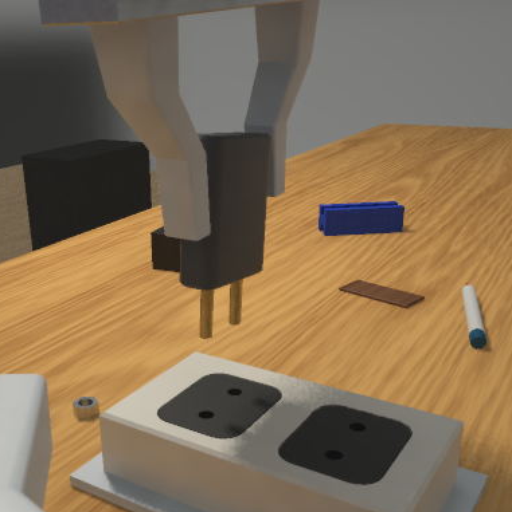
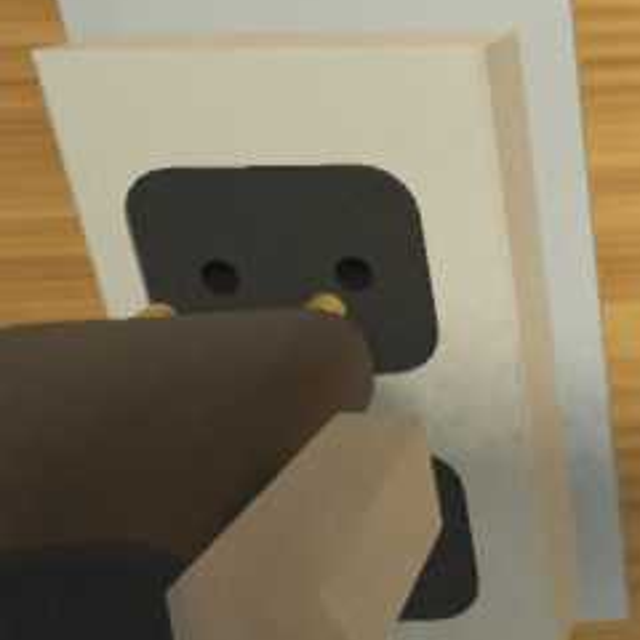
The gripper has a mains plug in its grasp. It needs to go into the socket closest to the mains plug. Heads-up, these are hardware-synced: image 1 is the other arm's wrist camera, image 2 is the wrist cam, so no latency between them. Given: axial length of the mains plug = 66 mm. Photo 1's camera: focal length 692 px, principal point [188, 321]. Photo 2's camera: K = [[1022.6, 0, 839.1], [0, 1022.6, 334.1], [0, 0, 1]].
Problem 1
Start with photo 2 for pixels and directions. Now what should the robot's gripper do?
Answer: Swing the mains plug's back end 5.9° left, pivoting on its tip. Shift the mains plug 6 mm left and 3 mm down in the image. Then slide it straight in.
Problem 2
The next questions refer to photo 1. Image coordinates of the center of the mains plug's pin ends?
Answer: [220, 330]
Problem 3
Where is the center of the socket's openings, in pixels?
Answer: [220, 403]
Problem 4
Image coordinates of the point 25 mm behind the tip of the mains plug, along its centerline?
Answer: [223, 259]
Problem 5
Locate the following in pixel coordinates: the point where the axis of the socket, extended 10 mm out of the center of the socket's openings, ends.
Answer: [220, 377]
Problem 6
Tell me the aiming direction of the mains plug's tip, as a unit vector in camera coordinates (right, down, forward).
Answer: [-0.03, 0.95, 0.30]
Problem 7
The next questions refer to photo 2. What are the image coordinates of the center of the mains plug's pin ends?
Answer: [245, 313]
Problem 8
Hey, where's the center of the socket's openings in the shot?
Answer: [287, 276]
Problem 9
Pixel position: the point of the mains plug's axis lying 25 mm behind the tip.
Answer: [160, 398]
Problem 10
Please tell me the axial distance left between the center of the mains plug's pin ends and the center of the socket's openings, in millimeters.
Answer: 25
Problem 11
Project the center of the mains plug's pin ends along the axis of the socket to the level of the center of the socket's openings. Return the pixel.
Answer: [322, 253]
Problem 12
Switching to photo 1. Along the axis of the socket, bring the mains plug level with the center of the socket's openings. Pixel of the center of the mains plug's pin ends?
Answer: [221, 393]
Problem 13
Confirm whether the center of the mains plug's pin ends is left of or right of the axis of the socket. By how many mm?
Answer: 0 mm
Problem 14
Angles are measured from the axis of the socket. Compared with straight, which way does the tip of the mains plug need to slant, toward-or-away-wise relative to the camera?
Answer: Away from the camera
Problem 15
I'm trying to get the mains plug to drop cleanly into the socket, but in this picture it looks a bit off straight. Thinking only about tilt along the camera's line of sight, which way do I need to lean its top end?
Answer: Toward the camera
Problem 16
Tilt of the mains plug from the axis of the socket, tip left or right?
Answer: Left
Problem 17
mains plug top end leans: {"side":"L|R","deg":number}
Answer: {"side":"R","deg":2.9}
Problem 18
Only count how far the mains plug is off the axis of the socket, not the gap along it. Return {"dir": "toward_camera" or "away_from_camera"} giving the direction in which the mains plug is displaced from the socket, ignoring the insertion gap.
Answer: {"dir": "away_from_camera"}
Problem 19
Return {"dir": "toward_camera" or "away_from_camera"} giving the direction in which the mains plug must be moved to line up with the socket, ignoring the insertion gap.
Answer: {"dir": "toward_camera"}
